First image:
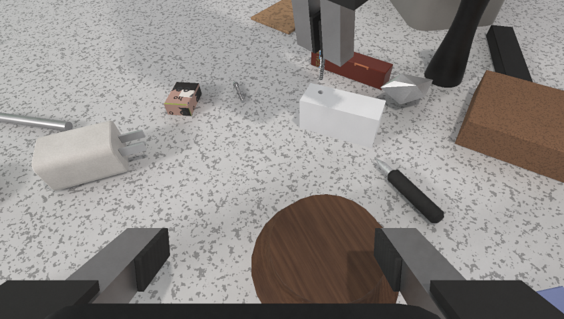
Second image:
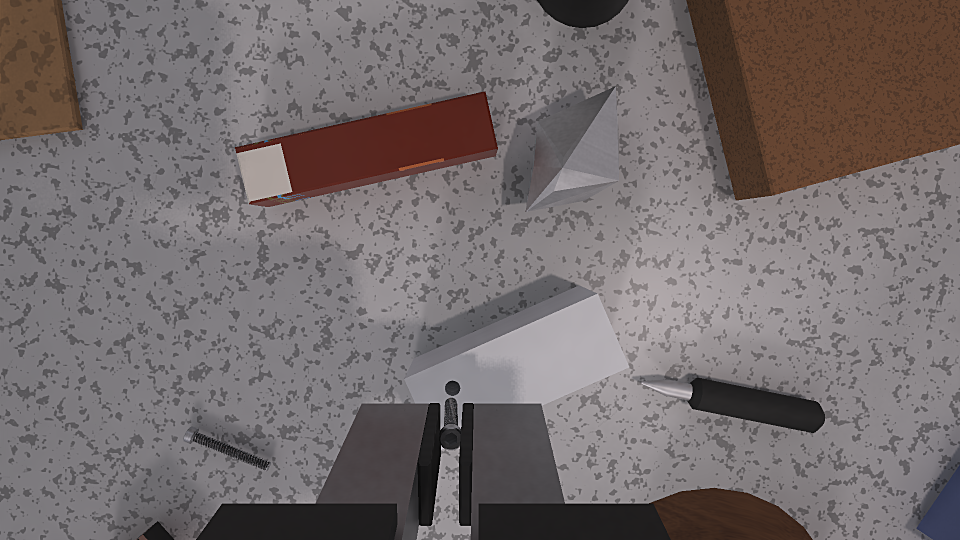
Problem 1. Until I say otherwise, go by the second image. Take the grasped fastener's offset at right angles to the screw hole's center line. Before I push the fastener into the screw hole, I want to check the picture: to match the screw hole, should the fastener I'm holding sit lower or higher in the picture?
higher
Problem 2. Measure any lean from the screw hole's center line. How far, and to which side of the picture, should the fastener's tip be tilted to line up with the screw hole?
2° to the right
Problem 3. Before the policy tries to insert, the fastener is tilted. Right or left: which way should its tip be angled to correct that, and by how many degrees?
Right, 2 degrees
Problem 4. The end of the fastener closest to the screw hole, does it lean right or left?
It leans left.
